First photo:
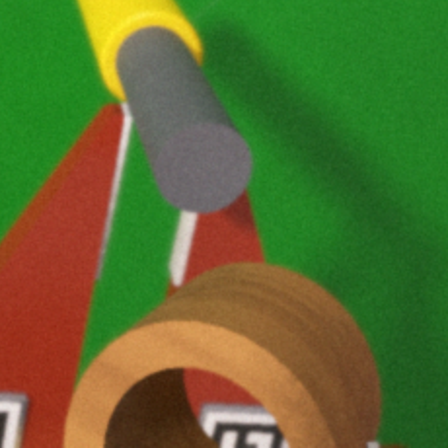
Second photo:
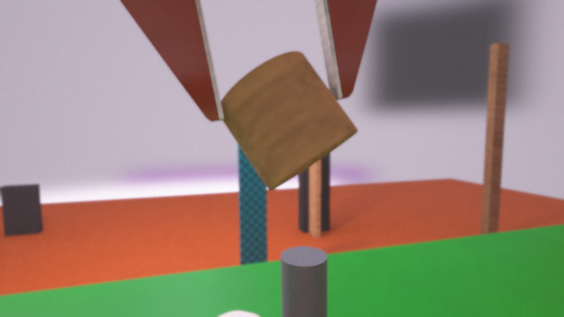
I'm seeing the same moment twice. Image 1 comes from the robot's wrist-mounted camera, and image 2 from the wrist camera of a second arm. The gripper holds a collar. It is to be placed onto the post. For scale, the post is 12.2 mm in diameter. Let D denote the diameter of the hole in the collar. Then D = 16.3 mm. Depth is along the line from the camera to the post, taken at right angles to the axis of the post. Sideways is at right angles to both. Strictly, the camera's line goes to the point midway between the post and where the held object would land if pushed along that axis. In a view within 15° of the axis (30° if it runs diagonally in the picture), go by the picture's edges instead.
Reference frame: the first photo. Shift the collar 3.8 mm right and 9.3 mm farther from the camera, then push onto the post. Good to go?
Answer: Not yet. That move goes the wrong way. Tilt the collar's tail end 21° right and 30° farther from the camera, pivoting on its leading end. Shift the collar 3.8 mm right and 9.3 mm closer to the camera. Then guide it straight on.

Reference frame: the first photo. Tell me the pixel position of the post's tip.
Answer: (204, 168)

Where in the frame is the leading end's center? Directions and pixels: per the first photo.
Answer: (261, 381)

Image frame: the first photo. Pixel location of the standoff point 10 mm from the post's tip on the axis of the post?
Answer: (223, 209)

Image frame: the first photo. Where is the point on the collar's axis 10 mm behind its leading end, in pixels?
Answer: (233, 420)

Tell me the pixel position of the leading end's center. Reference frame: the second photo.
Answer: (313, 161)

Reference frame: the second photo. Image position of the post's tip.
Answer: (303, 255)

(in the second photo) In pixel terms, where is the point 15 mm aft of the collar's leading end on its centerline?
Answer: (276, 107)

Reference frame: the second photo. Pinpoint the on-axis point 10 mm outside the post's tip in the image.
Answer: (303, 218)

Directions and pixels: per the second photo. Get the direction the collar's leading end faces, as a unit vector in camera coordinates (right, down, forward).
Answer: [0.56, 0.82, -0.11]

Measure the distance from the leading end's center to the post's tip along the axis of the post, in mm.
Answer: 26.2

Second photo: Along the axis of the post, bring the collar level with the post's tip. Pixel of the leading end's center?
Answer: (314, 273)

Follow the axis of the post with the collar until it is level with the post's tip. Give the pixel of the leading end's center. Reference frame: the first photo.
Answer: (203, 241)

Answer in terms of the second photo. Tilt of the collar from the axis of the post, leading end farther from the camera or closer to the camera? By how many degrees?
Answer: 11° closer

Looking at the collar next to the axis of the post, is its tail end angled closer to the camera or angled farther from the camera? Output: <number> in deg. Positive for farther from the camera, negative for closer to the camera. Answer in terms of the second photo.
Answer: 11

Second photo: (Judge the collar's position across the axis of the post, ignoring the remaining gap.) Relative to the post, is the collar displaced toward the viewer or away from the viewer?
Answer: Toward the viewer

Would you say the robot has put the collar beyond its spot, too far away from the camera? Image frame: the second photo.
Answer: No
